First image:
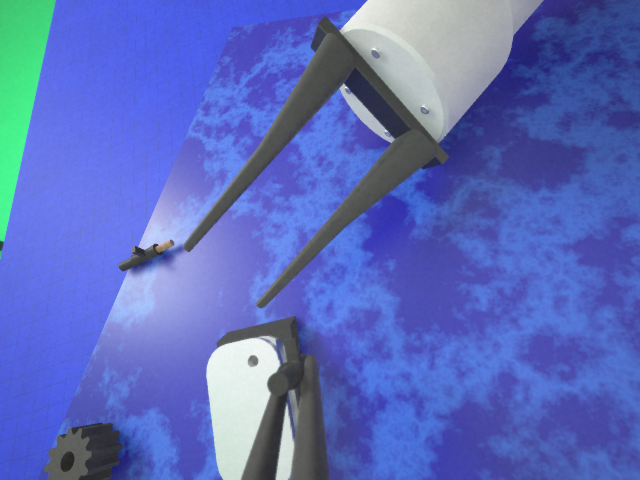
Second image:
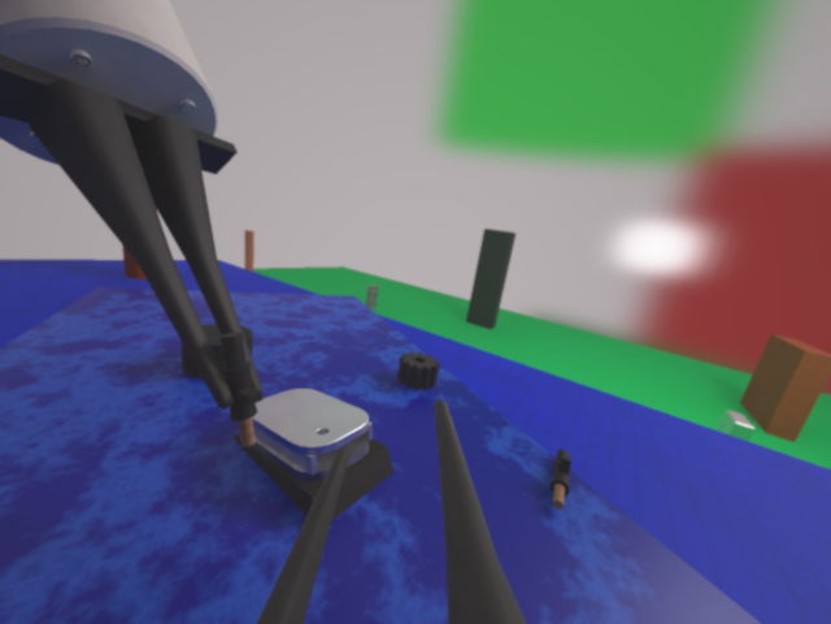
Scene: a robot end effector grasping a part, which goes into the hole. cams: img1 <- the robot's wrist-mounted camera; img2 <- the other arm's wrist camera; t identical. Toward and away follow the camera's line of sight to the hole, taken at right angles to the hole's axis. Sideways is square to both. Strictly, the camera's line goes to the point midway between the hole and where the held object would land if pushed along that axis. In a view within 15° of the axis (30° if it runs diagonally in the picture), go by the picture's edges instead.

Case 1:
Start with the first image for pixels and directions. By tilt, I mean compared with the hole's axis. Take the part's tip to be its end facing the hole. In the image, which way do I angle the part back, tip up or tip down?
Tip down

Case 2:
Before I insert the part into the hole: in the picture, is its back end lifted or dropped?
Dropped

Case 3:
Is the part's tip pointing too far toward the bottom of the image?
No

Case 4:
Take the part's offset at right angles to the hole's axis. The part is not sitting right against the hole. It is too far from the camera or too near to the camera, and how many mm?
Too near to the camera, by 31 mm.

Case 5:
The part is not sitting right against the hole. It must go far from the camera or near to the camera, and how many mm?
Far from the camera, by 31 mm.

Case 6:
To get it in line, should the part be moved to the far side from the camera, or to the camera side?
To the far side from the camera, 31 mm.

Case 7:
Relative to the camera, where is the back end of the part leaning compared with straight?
Toward the camera
